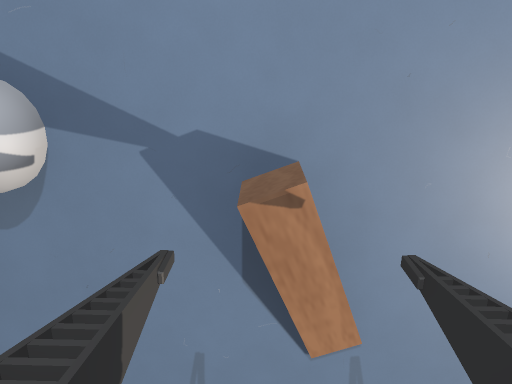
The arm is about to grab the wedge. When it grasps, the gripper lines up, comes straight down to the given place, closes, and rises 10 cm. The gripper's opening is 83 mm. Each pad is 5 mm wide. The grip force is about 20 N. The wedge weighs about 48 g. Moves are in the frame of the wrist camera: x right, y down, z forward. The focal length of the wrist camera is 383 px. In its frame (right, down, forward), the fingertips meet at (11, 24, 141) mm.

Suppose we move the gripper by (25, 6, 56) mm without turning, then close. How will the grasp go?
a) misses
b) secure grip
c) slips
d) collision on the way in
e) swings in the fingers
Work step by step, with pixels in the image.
Open fingertips: (246, 249) and (409, 252)
Their height above the table: 15 mm
Way in: clear.
The fingers overlap it by 15 mm from their tips.
Width at the pads: 33 mm
Once gripped, the pads press on it about 15° from head-on.
Weight: about 48 g
Center of mass: (297, 251), 2 mm horizontally from the middle of where it's gripped
The pads can hold that.
Answer: b

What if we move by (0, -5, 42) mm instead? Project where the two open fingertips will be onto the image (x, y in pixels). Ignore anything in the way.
(193, 230) and (367, 233)

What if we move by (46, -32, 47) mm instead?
(289, 174) and (459, 177)

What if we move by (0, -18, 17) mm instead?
(183, 206) and (384, 210)

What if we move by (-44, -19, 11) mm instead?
(69, 203) and (278, 207)

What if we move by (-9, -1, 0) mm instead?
(149, 253) and (375, 257)

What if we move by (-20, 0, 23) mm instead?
(140, 246) and (334, 250)

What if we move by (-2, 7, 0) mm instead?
(170, 275) and (396, 280)

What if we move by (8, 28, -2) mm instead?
(196, 334) and (426, 339)
